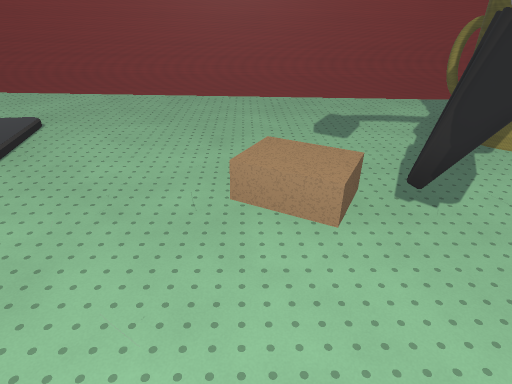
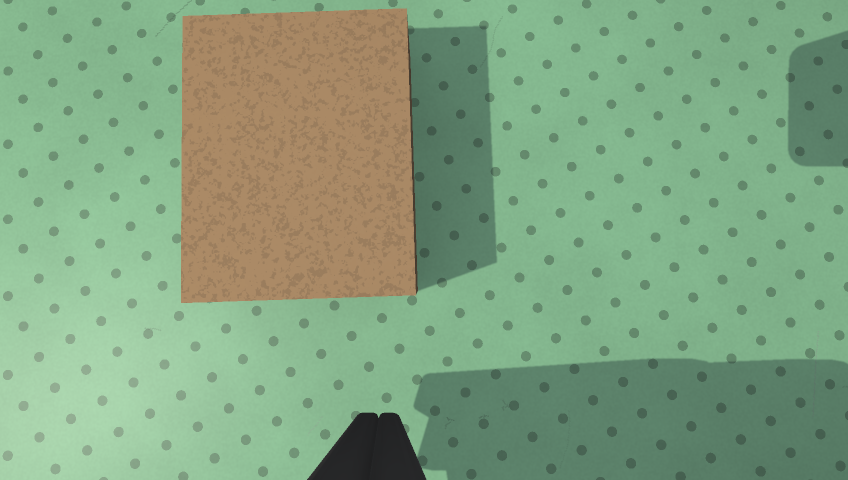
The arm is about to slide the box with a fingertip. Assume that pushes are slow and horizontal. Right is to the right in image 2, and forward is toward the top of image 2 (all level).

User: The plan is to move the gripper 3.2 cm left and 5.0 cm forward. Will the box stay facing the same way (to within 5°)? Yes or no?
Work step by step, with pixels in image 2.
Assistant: The push goes from (379, 425) to (240, 194).
In image 2, it goes mostly up.
The center of mass is at (310, 165). Projected to the push's height, it's at (307, 162).
The push's line passes left of the center of mass.
Pushing up, left of the center of mass, turns it clockwise.
Answer: No
